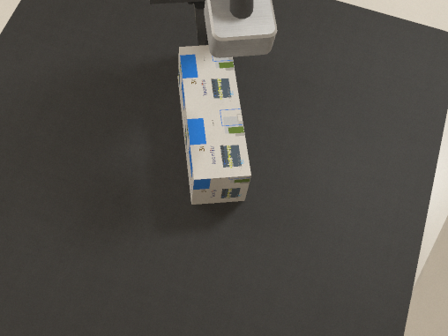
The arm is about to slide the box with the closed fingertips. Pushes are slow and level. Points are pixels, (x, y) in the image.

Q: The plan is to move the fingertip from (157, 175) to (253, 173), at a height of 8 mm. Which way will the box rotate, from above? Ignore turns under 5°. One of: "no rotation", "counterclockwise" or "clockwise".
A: counterclockwise

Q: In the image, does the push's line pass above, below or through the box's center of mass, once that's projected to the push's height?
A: Below it

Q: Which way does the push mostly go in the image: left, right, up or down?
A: right
